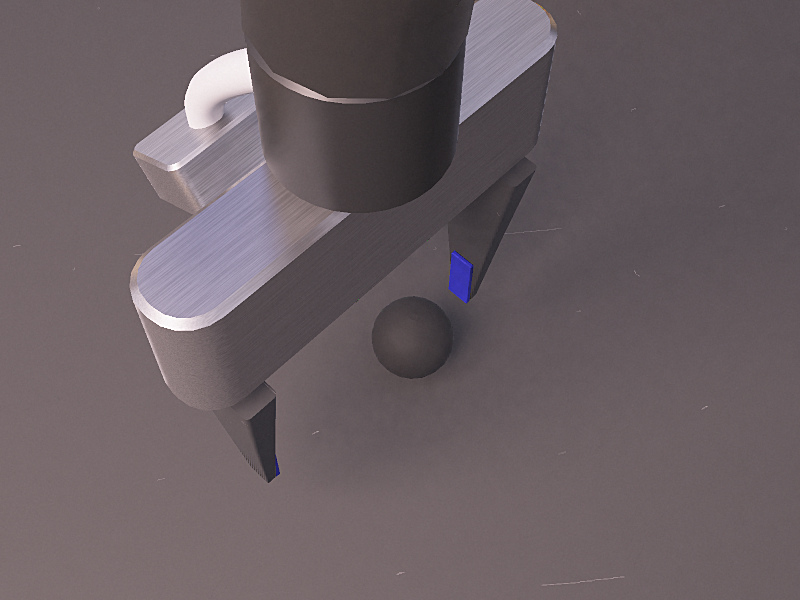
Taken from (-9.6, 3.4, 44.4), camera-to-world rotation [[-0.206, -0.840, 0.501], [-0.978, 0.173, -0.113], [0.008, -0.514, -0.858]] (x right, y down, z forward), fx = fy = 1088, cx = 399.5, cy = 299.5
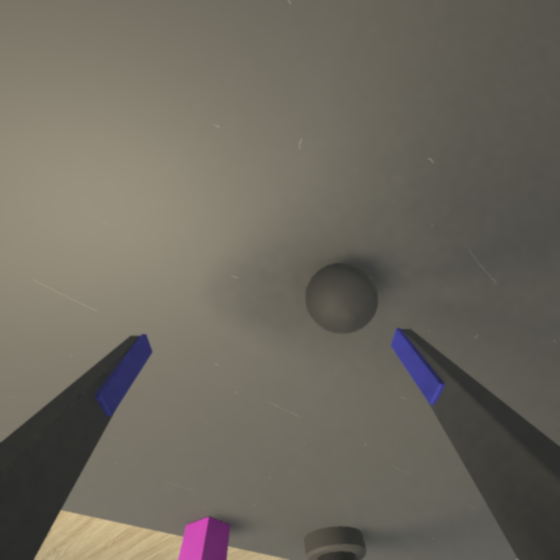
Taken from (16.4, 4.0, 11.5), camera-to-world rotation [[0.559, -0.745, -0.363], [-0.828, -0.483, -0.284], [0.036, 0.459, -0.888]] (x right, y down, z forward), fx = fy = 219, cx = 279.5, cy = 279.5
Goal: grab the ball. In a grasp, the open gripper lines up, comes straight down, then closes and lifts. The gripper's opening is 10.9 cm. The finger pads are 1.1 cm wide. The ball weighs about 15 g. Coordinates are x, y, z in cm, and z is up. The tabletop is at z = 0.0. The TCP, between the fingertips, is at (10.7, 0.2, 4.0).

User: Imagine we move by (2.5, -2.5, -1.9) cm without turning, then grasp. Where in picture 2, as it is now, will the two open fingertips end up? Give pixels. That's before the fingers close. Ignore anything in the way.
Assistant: (235, 304) and (444, 300)

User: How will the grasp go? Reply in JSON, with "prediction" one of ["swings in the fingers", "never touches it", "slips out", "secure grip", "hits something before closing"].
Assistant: {"prediction": "secure grip"}

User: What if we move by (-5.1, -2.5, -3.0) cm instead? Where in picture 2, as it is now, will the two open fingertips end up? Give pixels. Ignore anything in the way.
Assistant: (182, 374) and (341, 370)

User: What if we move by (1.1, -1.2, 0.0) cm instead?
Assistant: (186, 337) and (428, 331)
